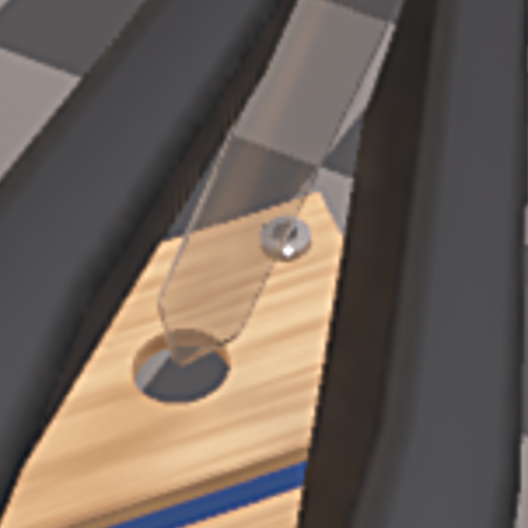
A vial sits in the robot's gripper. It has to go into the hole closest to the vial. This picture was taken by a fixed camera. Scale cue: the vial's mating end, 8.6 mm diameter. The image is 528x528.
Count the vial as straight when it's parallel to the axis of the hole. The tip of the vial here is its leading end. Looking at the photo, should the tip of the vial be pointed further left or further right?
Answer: It should be pointed further right.

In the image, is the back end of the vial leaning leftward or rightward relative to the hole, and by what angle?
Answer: Rightward, 20°

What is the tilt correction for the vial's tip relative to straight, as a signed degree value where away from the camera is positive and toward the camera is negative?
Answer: -9°

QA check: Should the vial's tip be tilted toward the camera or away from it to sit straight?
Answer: The tip should be tilted 9° toward the camera.

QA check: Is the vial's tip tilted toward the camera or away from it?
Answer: The tip is tilted 9° away from the camera.
